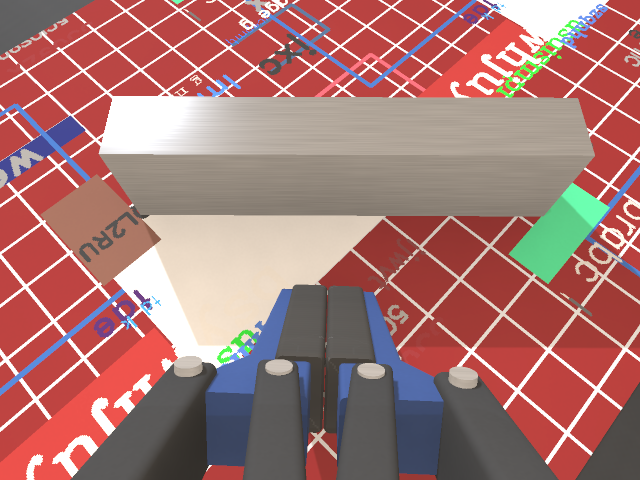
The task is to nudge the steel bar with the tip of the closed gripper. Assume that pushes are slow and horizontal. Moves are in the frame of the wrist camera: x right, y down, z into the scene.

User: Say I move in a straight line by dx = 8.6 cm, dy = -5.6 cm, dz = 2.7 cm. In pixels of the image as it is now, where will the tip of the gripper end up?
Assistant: [592, 127]

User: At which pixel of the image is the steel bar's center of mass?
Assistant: [343, 160]

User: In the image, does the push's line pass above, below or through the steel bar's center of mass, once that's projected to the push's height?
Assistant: Below it

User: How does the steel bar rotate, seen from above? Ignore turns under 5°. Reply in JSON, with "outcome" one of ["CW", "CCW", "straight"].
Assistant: {"outcome": "CCW"}
